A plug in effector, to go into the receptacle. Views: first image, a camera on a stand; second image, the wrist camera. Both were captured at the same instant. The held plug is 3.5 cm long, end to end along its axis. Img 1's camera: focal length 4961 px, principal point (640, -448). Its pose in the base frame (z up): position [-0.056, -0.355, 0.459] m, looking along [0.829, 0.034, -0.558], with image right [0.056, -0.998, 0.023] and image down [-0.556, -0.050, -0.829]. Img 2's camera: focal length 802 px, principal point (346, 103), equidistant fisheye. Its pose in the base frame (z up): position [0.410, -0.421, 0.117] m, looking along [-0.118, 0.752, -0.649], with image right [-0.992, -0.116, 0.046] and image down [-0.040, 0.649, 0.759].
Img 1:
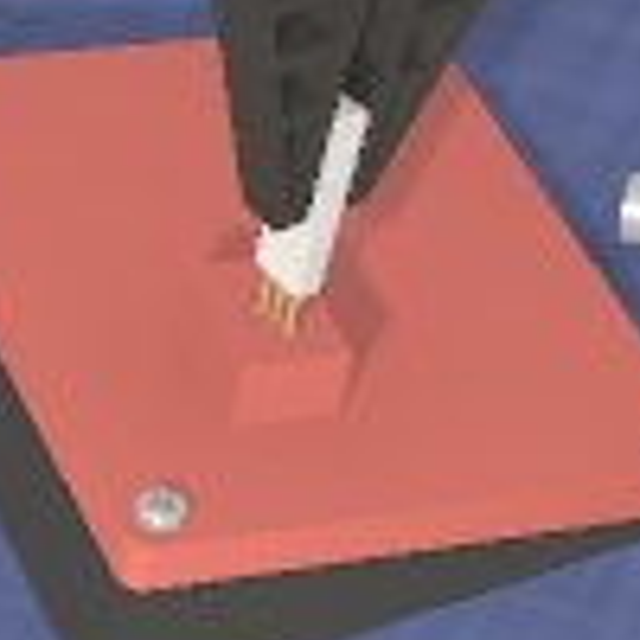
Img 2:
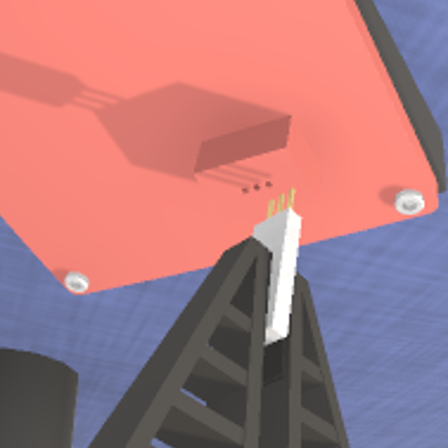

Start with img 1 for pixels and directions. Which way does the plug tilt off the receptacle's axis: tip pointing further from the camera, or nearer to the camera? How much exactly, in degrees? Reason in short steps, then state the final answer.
Tip at (273, 323)
10 mm back along its center line: (290, 260)
If it were straight, that would be at (288, 260)
The difference has a component of 0.6 px further from the camera
At about 4.83 px/mm, that's 0.6 / 4.83 = 0.1 mm
Its back end leans asin(0.1 / 10) = 1° that way, so its tip points nearer to the camera
So: 1° nearer
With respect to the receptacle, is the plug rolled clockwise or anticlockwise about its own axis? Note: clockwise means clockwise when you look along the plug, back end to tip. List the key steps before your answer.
Across its tip, its midline runs from (259, 309) to (287, 337)
Matched to the receptacle, that would run from (264, 308) to (281, 338)
So it's rolled about 16° anticlockwise
So: Anticlockwise
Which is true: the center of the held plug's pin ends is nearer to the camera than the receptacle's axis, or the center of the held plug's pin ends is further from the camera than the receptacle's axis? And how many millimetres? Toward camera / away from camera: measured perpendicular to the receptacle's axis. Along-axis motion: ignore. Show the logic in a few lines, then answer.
Img 1: tip at (273, 323), receptacle at (268, 309)
Img 2: tip at (282, 195), receptacle at (256, 187)
Let g be the gap along the axis, d the offset away from img 1's camera, and s the offset to the right in img 1
s ≈ 1.0 mm
In img 1 it looks -1.5 mm out along the axis: 0.8 g + 0.6 d = -1.5
In img 2 it looks 5.2 mm across the axis (right is positive): -1.0 d - 0.05 s = 5.2
Solving: g = 2.1 mm, d = -5.2 mm
So: 5.2 mm nearer
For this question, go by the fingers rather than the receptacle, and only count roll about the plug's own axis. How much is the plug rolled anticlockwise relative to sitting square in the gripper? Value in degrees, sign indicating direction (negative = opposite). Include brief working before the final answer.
Across its tip, its midline runs from (259, 309) to (287, 337)
Square in the fingers, that would run from (259, 309) to (287, 337)
So it's rolled about 0°
So: 0
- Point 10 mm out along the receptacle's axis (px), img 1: (283, 246)
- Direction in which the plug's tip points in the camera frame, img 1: [-0.25, 0.86, 0.45]
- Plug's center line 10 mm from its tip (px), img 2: (276, 231)
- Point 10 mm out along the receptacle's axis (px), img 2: (249, 224)
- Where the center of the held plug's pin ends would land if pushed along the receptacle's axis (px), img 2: (283, 188)
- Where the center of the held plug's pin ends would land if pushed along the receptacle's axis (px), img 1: (270, 336)
